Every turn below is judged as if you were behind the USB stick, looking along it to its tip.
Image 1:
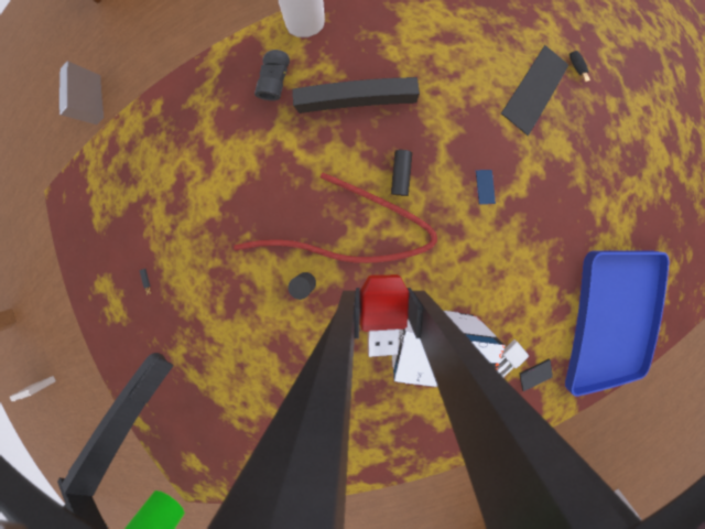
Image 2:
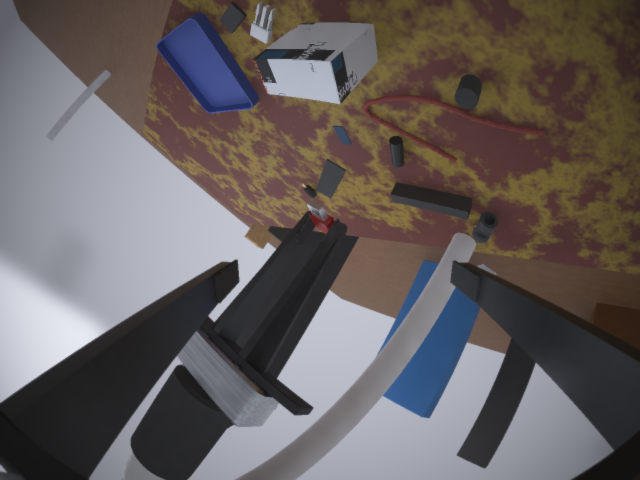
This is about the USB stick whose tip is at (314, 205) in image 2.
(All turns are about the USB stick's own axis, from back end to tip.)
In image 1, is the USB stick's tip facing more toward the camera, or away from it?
Away
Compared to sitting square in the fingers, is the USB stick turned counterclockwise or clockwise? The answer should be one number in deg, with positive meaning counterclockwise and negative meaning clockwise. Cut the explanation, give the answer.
8
